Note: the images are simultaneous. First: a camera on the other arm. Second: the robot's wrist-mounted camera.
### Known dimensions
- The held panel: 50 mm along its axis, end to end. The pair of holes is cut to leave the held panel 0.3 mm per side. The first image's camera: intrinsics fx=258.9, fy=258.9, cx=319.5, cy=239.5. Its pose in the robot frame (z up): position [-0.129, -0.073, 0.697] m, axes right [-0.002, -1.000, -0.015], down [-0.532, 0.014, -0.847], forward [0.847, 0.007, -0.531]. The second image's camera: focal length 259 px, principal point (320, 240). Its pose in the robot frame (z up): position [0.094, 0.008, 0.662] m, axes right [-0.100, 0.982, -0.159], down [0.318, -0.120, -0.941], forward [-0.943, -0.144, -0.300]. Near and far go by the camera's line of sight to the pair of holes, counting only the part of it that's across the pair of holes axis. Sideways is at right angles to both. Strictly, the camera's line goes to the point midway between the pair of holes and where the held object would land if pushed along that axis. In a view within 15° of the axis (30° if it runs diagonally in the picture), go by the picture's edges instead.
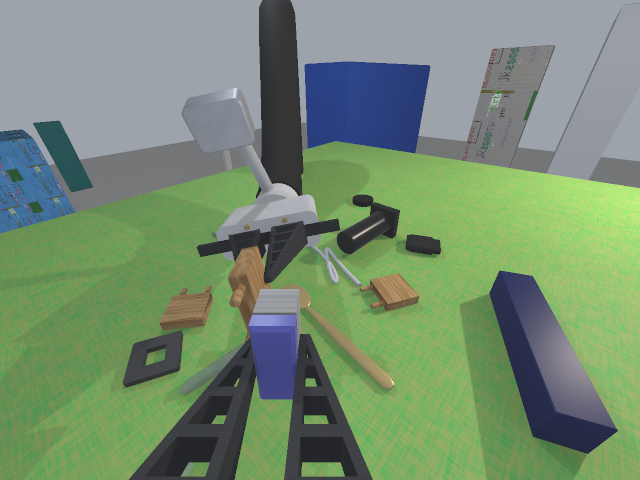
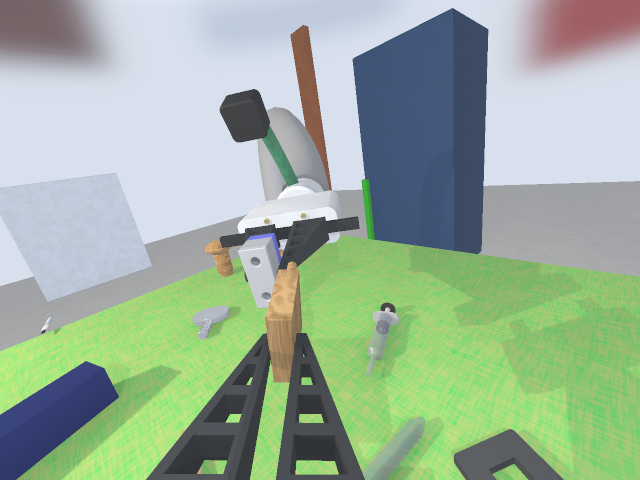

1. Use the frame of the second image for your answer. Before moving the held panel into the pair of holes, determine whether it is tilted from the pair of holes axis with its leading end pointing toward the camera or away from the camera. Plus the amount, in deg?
0°
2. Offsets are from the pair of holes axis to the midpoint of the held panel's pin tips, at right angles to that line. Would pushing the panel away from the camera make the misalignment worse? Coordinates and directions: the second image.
No
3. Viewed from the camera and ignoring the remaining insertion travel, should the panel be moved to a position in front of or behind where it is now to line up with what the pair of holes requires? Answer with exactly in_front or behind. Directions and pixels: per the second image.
behind
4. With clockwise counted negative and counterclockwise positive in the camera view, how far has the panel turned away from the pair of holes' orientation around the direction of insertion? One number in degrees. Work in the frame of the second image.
-10°
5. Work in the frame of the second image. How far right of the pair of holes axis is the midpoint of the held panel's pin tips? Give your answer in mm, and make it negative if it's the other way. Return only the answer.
18.9
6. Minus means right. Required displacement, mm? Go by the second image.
18.9 mm
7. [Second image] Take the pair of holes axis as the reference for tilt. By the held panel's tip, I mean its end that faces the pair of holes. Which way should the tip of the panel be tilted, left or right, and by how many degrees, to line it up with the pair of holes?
Right, 5 degrees
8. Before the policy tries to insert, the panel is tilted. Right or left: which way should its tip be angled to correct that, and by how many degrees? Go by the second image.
Right, 5 degrees
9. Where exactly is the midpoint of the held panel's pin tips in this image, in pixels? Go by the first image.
(242, 324)
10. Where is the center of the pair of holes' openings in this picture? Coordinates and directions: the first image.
(283, 324)
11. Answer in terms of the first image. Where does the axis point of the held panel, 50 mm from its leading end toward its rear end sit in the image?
(257, 272)
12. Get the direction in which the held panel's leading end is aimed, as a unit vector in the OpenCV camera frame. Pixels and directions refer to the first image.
[0.07, 0.40, -0.92]
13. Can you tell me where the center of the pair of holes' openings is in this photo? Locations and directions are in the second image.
(261, 280)
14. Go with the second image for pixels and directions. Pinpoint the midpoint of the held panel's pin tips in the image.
(293, 282)
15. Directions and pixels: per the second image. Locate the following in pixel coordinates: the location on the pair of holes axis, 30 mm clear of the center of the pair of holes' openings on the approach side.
(244, 312)
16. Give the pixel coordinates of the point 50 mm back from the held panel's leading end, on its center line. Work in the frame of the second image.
(282, 352)
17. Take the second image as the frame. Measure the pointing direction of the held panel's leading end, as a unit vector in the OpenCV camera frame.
[0.01, -0.45, 0.89]
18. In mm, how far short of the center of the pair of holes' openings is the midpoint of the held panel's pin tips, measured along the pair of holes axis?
3.0 mm
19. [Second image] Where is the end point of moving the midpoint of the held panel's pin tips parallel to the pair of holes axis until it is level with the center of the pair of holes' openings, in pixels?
(294, 280)
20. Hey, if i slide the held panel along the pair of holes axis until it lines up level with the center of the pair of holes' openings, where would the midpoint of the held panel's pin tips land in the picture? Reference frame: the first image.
(240, 328)
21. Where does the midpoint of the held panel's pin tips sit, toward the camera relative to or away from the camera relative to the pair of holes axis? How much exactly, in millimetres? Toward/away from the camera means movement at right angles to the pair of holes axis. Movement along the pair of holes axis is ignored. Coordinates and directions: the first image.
away, 8.8 mm
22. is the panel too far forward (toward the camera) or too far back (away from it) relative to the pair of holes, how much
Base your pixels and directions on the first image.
too far back, 8.8 mm
